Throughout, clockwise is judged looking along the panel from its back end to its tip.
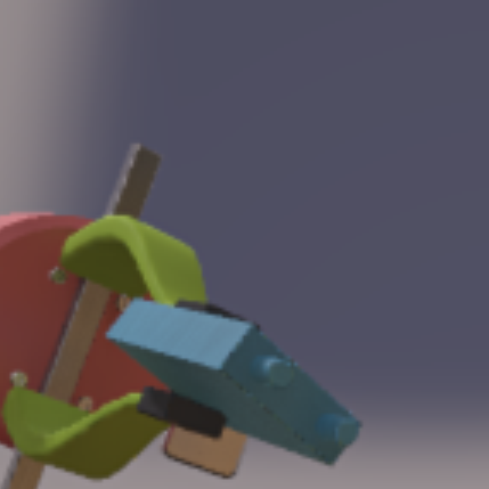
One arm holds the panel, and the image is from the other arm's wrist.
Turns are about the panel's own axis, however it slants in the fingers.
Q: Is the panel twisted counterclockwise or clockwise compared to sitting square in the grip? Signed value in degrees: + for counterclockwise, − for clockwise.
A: 17
